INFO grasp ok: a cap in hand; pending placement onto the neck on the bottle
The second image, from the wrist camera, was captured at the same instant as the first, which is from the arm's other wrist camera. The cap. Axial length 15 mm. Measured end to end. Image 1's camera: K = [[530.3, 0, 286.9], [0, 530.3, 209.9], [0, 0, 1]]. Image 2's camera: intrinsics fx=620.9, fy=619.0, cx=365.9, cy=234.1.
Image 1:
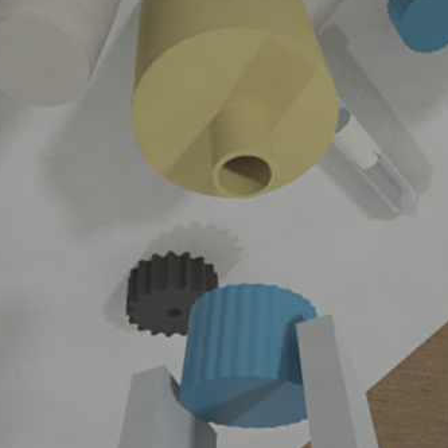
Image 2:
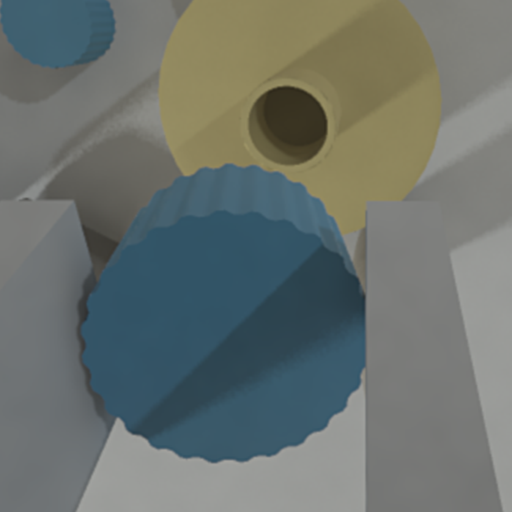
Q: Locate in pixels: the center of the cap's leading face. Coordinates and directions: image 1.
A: (254, 317)
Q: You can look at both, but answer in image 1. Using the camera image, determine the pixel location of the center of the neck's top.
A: (244, 176)
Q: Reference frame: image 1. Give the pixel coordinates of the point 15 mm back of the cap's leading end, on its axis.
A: (249, 402)
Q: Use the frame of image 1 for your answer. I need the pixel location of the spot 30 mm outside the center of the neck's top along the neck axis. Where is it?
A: (258, 275)
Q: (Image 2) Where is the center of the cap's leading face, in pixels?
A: (238, 270)
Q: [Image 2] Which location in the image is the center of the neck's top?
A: (288, 126)
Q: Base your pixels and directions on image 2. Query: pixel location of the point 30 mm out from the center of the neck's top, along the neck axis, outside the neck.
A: (258, 169)
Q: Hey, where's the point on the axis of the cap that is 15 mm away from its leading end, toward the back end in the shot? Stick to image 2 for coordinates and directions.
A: (233, 343)
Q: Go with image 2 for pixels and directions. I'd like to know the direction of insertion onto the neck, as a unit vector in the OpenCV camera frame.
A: [0.00, -0.33, 0.94]
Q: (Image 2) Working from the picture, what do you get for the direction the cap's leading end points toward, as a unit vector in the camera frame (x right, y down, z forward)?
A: [-0.17, -0.33, 0.93]
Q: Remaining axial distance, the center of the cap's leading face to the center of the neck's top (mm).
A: 43.9 mm
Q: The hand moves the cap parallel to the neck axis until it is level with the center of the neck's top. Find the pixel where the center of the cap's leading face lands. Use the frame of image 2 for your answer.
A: (288, 169)
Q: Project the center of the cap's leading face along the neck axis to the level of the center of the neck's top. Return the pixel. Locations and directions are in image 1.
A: (234, 155)
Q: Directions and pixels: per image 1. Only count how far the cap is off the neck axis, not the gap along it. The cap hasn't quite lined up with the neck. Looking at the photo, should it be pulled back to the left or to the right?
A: It should be pulled back to the right.
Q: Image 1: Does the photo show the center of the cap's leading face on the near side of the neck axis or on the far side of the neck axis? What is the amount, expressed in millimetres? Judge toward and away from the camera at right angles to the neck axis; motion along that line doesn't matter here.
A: Near side, 6.9 mm
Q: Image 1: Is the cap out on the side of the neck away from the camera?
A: No
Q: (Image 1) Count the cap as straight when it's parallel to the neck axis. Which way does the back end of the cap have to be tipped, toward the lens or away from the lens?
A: Toward the lens
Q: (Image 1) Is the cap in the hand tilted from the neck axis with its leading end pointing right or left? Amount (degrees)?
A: Right, 9°
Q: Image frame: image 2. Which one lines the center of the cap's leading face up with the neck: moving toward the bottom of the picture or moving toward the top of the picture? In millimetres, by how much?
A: Up, 7.1 mm
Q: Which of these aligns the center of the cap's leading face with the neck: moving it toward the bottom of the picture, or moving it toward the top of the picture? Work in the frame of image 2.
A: Up
